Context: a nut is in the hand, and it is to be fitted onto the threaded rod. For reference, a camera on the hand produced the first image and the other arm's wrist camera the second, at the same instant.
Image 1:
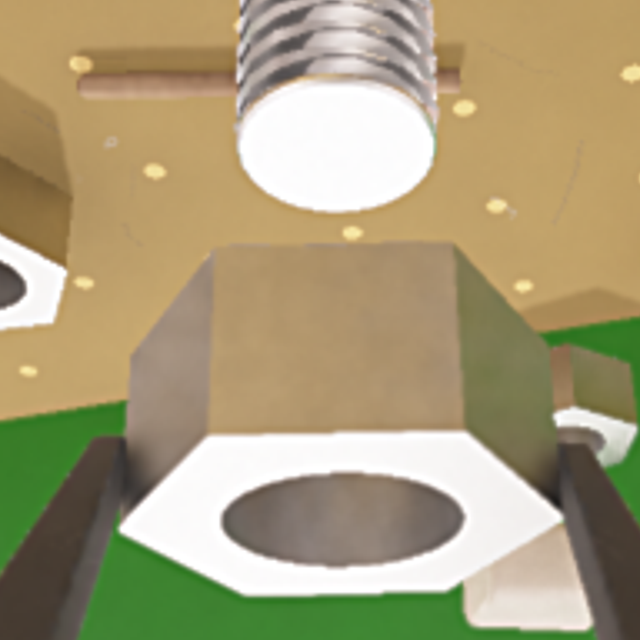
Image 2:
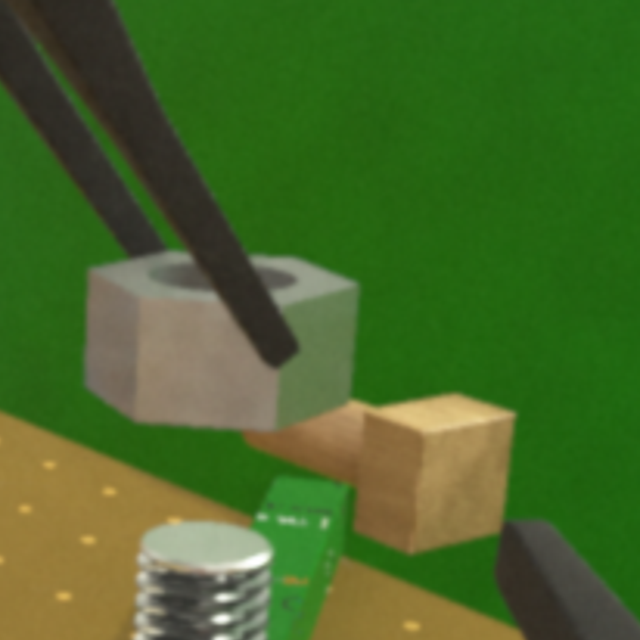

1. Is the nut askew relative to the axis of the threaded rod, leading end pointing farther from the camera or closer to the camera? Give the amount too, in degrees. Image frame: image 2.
0°
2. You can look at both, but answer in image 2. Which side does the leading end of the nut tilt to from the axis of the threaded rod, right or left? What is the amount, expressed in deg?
0°
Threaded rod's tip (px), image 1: (337,151)
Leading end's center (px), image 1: (340,347)
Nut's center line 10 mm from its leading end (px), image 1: (341,448)
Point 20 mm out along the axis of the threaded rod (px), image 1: (339,330)
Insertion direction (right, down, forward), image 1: [-0.02, -0.90, 0.44]
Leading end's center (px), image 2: (215,396)
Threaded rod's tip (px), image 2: (206,542)
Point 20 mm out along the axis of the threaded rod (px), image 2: (213,408)
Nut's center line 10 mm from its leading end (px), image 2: (219,326)
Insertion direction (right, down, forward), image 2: [-0.02, 0.94, 0.34]
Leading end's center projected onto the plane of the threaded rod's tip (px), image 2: (206,542)
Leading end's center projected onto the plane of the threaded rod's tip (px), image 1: (337,152)
